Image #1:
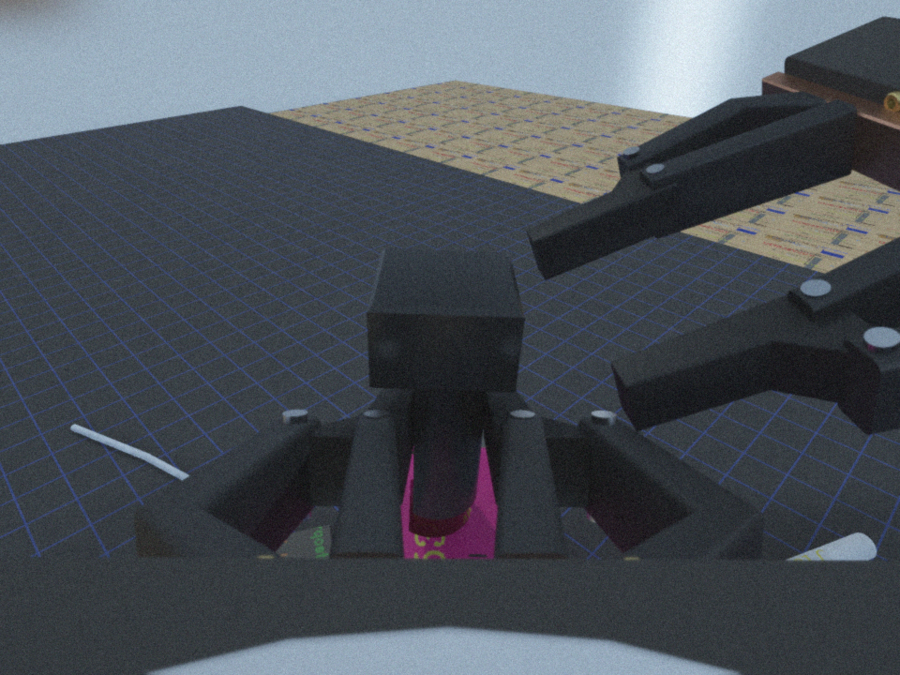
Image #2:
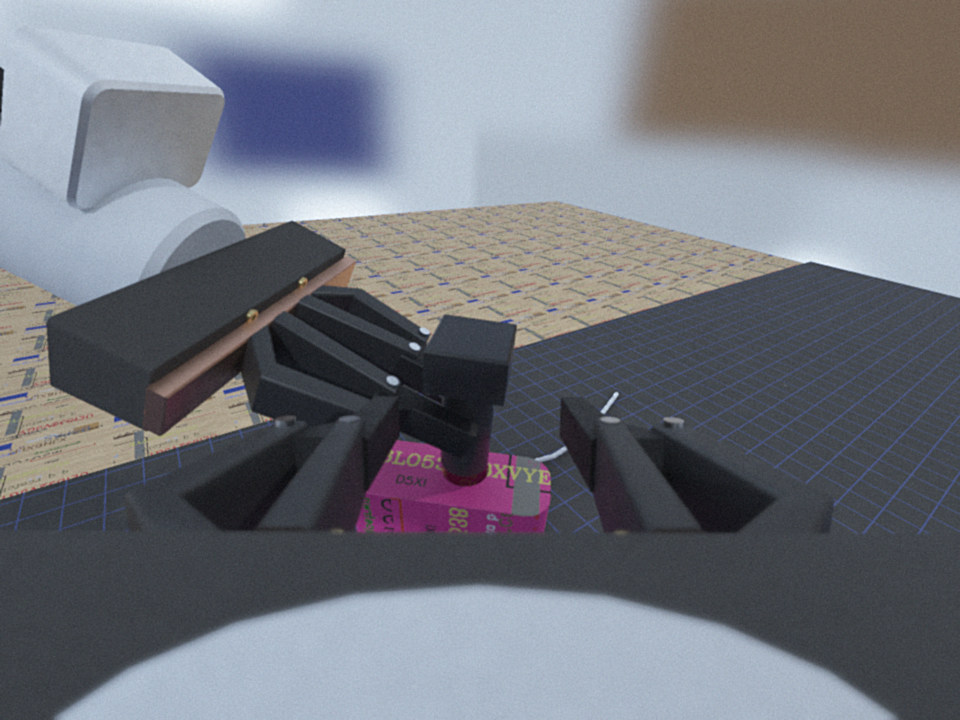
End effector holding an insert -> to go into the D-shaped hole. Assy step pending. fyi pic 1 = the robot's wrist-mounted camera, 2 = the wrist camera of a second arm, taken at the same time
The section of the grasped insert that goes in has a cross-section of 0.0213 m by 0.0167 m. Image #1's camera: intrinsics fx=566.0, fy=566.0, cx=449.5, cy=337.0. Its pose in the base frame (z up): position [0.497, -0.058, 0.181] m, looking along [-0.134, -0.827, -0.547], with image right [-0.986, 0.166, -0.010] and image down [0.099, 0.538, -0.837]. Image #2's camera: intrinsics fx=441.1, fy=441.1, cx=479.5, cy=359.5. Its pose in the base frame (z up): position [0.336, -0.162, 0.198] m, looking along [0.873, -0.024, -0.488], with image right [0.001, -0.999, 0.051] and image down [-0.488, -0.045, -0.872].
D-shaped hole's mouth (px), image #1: (432, 504)
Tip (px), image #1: (437, 487)
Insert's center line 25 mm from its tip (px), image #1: (440, 414)
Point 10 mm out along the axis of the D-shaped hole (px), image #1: (434, 479)
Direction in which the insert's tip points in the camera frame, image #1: [-0.04, 0.85, 0.52]
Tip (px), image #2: (464, 458)
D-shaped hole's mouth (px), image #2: (465, 467)
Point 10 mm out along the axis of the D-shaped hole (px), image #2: (465, 451)
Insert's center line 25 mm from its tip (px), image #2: (467, 414)
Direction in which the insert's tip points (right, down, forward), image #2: [-0.07, 0.84, 0.54]
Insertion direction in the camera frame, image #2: [-0.04, 0.83, 0.55]
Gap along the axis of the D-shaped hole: 7.1 mm
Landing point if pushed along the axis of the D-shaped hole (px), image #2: (464, 469)
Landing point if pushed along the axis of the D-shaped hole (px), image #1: (435, 506)

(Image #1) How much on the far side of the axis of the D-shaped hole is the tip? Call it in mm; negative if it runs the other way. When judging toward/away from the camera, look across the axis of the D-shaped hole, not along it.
-0.4

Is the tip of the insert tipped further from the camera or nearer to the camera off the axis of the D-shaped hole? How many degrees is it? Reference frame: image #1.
2 degrees nearer

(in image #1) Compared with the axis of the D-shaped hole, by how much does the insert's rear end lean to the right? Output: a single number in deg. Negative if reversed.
-1

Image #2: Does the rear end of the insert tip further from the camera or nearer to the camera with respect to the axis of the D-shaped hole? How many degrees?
1 degree further

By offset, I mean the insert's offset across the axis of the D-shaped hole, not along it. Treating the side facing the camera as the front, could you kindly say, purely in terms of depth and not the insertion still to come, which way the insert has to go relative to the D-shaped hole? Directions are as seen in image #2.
Toward the back

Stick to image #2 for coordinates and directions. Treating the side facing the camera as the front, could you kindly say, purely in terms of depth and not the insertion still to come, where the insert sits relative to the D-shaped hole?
In front of it
